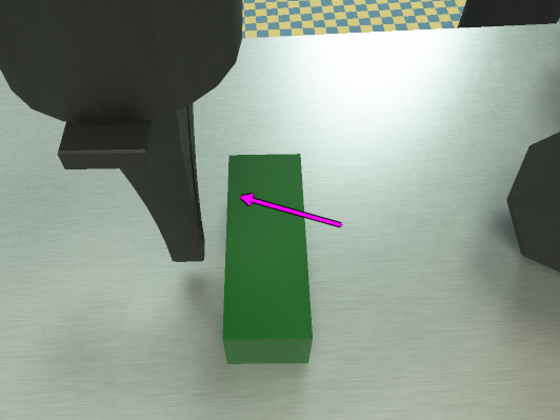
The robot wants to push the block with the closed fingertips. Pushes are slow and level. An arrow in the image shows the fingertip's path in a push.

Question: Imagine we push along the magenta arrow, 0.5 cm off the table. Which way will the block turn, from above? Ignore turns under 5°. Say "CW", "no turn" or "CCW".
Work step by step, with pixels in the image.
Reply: The push goes from (340, 224) to (242, 197).
In the image, it goes mostly left.
The center of mass is at (266, 252). Projected to the push's height, it's at (266, 261).
The push's line passes above the center of mass.
Pushing left, above the center of mass, turns it counterclockwise.
Answer: CCW
